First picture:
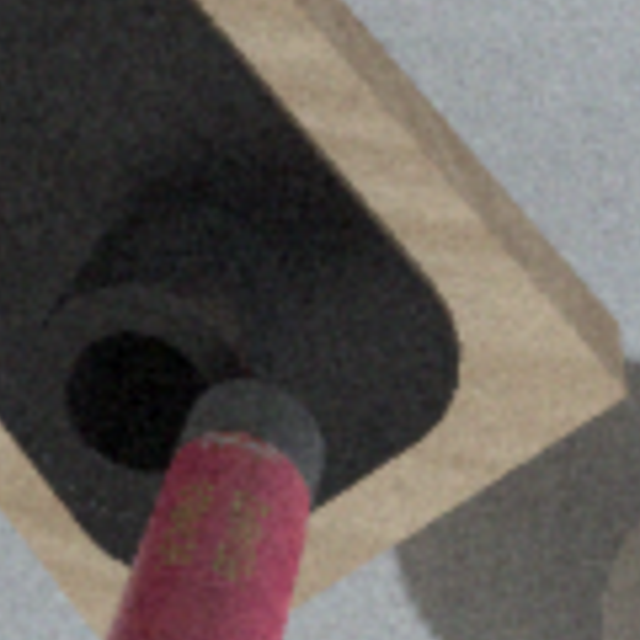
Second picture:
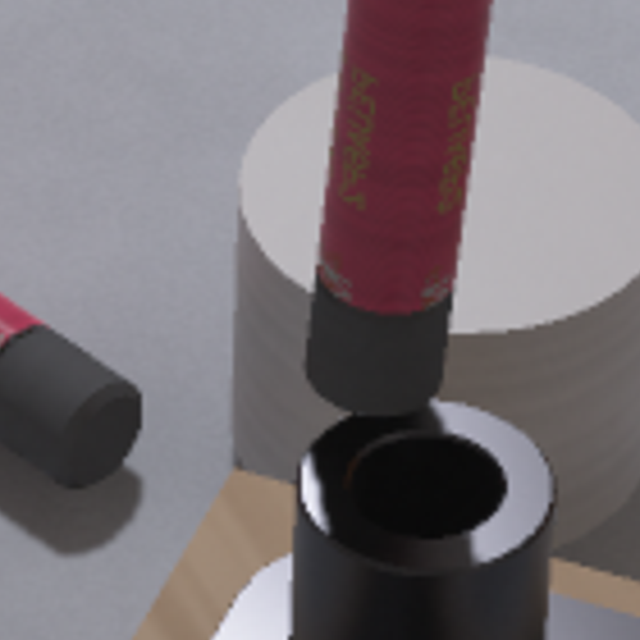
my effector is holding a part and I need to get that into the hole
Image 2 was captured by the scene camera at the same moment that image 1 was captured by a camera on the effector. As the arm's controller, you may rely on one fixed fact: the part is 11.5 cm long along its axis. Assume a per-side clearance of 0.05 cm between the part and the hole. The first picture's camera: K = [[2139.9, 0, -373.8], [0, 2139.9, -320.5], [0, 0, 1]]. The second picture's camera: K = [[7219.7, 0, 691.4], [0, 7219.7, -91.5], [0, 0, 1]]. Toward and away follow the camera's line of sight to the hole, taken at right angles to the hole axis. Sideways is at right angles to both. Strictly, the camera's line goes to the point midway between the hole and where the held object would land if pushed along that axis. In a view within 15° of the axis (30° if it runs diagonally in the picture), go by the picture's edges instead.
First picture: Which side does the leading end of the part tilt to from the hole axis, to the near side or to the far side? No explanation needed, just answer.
near side

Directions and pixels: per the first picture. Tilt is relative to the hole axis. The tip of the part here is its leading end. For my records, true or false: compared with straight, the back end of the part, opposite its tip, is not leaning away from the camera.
False

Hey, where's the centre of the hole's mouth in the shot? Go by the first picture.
(137, 404)

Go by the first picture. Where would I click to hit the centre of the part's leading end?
(255, 438)

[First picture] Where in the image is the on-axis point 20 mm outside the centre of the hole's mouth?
(94, 492)

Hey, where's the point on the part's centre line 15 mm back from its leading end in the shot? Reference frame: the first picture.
(231, 519)

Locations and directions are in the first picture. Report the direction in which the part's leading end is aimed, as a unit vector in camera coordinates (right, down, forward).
[0.39, -0.09, 0.91]

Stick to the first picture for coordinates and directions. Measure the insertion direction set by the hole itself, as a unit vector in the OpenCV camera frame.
[0.39, -0.03, 0.92]

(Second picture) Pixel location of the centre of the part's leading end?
(372, 380)

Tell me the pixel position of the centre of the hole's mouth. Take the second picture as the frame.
(426, 483)

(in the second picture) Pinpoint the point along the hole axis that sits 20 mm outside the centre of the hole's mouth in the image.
(437, 290)

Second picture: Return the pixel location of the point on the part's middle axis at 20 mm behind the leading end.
(397, 183)

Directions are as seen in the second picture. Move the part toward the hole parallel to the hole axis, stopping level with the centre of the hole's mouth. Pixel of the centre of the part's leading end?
(371, 404)

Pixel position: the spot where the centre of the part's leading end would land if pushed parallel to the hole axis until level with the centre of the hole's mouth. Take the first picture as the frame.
(259, 428)

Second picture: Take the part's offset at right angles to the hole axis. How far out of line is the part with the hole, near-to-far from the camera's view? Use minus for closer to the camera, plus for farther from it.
+9.0 mm
